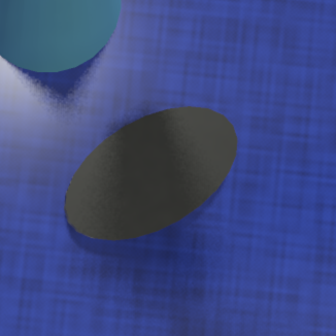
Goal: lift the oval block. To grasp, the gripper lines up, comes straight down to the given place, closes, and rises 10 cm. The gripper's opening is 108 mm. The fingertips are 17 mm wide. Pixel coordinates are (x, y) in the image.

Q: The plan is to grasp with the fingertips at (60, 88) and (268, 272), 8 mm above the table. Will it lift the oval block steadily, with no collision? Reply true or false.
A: true
